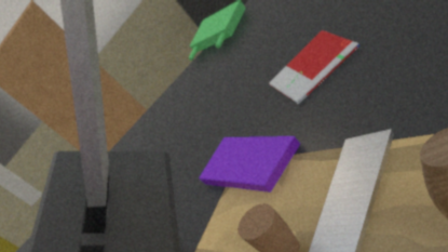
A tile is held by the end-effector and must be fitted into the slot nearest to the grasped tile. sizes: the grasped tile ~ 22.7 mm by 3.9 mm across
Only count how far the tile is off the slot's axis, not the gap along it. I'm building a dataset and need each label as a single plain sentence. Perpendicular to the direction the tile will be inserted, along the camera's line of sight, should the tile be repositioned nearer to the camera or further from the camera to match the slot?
It should be repositioned nearer to the camera.
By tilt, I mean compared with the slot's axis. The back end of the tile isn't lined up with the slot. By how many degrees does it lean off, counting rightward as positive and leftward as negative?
-3°
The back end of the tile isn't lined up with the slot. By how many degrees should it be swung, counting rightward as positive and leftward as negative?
+3°
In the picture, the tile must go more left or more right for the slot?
More left
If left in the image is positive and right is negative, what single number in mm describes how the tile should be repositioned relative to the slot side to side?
+0.7 mm
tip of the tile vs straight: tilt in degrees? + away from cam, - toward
-6°
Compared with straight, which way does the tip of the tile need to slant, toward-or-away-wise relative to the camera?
Away from the camera
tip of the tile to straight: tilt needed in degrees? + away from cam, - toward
+6°
